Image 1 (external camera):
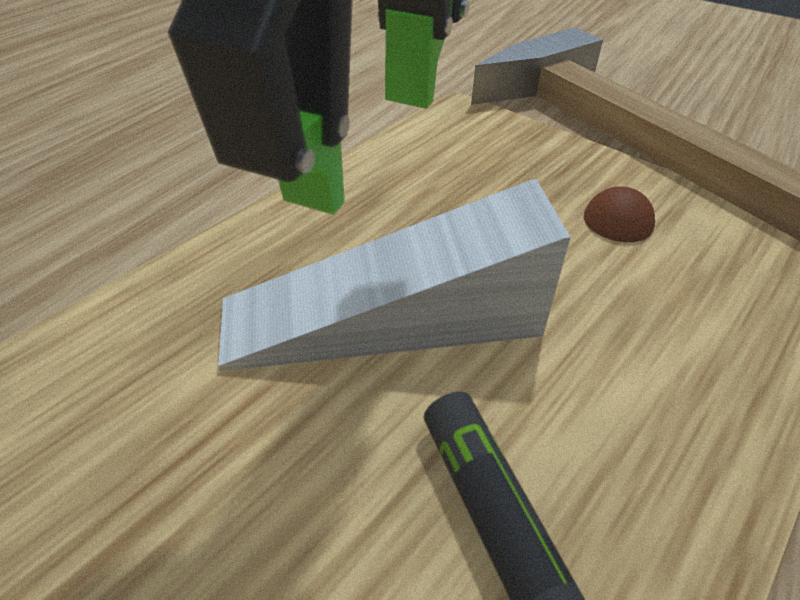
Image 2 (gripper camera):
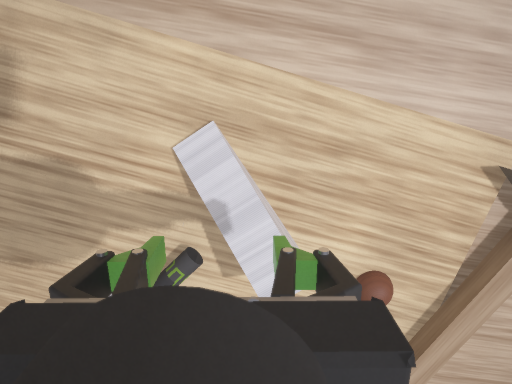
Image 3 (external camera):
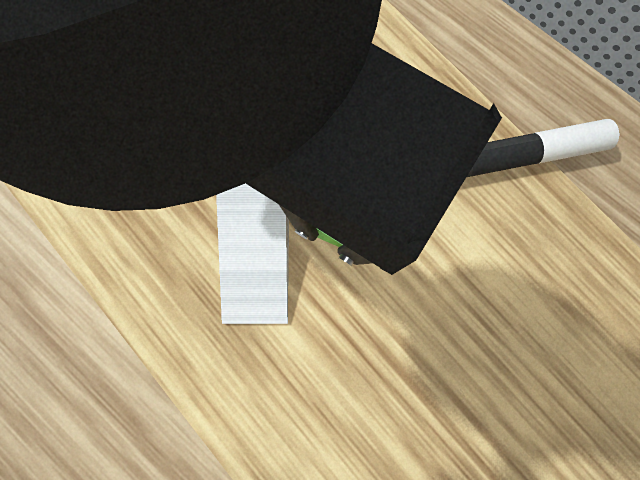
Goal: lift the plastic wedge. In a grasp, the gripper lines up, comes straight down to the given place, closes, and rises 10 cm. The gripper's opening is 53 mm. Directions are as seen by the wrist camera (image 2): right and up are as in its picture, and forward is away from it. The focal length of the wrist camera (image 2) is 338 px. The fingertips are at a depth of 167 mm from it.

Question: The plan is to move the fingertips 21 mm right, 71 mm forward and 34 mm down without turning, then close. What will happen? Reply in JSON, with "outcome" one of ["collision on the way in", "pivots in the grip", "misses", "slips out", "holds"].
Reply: {"outcome": "slips out"}
